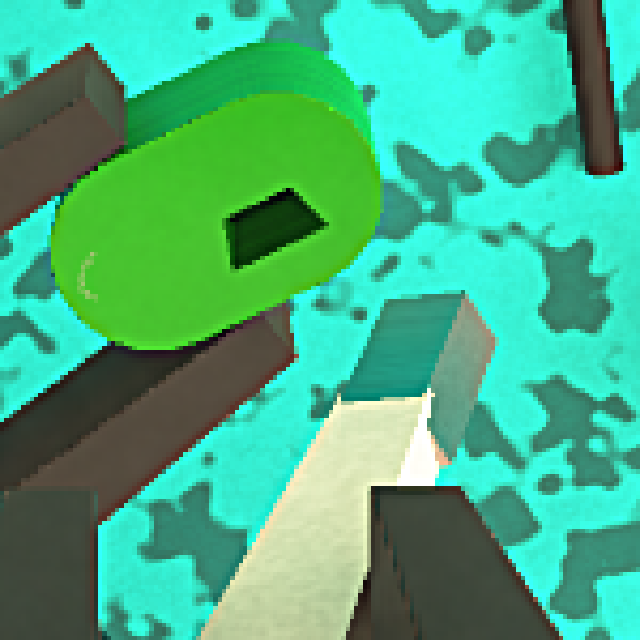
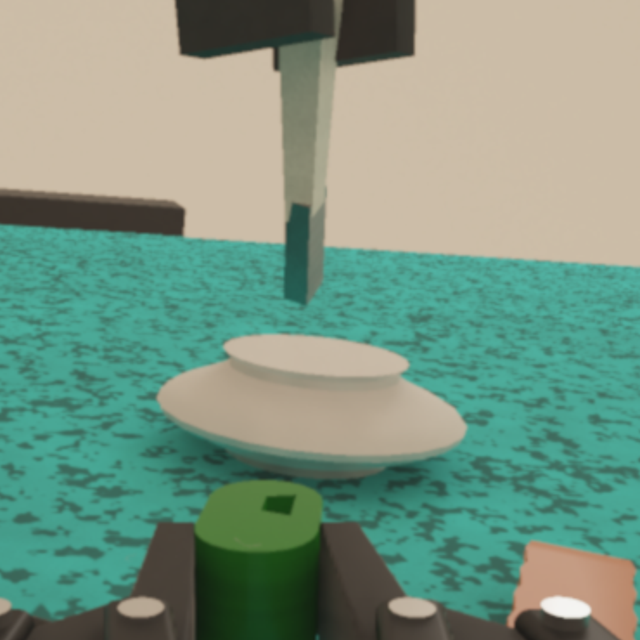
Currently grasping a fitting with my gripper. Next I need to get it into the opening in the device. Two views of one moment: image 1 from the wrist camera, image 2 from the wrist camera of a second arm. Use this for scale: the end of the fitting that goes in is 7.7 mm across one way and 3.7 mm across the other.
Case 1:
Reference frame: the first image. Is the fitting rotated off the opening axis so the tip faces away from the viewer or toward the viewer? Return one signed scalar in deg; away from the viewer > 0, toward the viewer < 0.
-9
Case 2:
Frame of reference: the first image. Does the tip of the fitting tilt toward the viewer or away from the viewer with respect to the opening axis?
toward
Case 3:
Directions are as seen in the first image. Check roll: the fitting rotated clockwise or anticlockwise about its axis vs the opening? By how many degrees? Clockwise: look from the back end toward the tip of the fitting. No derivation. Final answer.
clockwise, 12 degrees
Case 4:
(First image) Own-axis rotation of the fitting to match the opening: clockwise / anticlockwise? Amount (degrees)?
anticlockwise, 12 degrees
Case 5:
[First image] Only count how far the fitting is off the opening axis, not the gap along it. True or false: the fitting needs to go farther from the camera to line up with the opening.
True
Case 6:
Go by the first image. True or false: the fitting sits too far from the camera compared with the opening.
False
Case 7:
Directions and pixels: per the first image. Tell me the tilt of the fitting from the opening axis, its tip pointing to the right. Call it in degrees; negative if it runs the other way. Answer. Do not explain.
18
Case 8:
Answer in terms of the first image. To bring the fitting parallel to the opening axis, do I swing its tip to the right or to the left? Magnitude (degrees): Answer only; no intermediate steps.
left, 18 degrees
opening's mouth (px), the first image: (268, 226)
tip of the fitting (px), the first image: (433, 318)
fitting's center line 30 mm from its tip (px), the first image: (317, 597)
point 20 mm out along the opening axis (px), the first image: (274, 318)
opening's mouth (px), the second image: (278, 504)
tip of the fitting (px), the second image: (302, 292)
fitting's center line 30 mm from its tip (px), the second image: (308, 78)
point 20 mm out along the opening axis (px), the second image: (280, 360)
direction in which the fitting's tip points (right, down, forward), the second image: [0.03, 0.84, 0.54]
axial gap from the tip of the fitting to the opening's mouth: 27.6 mm
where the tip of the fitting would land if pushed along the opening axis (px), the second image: (299, 480)
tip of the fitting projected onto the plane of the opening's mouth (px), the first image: (403, 190)
